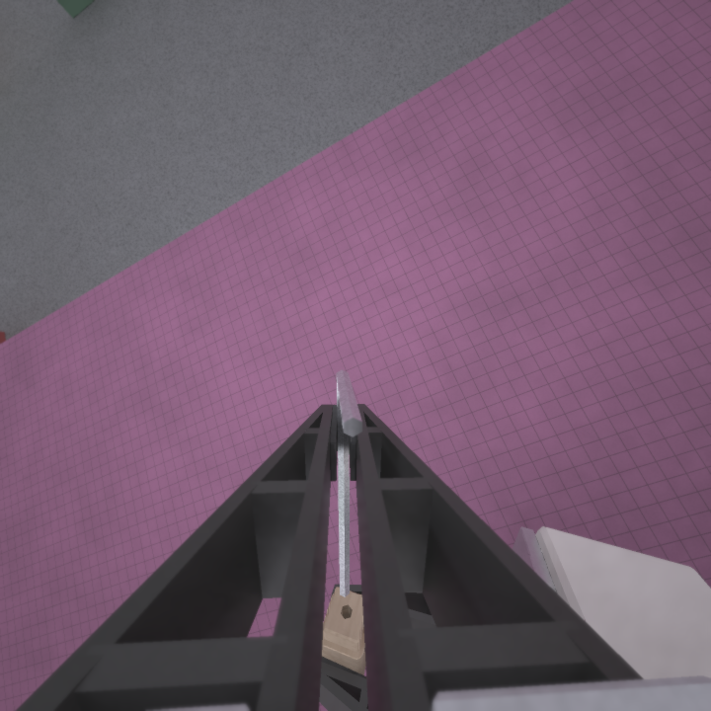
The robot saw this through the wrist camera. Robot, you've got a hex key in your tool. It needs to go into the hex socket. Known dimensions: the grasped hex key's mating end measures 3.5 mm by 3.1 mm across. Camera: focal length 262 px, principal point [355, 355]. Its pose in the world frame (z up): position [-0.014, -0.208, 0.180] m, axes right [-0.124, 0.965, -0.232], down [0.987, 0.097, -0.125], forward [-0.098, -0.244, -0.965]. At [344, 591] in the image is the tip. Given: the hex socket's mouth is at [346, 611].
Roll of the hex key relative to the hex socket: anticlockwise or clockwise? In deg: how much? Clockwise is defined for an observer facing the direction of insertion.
22 degrees anticlockwise
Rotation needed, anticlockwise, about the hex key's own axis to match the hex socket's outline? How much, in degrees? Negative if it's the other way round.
-22
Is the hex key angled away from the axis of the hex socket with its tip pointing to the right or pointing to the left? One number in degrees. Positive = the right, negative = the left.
0
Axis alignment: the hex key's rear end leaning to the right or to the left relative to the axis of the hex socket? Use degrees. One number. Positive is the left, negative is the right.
0
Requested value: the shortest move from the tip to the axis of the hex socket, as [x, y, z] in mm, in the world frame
[0.3, 0.9, 0.5]
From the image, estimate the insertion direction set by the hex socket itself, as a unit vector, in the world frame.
[0.90, 0.00, -0.43]
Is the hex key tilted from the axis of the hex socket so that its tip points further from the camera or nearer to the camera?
nearer
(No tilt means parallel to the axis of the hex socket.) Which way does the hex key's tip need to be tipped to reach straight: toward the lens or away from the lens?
Away from the lens, by 5°.
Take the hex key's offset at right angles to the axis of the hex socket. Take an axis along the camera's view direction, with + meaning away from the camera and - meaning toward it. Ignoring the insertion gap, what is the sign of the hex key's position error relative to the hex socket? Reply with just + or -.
+
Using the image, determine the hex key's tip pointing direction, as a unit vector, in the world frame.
[0.94, 0.03, -0.35]
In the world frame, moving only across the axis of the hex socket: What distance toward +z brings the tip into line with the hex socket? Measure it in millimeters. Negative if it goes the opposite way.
0.5
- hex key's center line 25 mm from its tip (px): [344, 527]
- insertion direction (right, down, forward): [-0.01, 0.95, 0.32]
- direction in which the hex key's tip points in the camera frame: [0.00, 0.97, 0.24]
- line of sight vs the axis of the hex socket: 27 degrees
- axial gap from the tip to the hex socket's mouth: 8.7 mm
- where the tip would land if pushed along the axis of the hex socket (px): [344, 608]
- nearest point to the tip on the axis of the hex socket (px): [346, 594]
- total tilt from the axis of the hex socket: 5 degrees
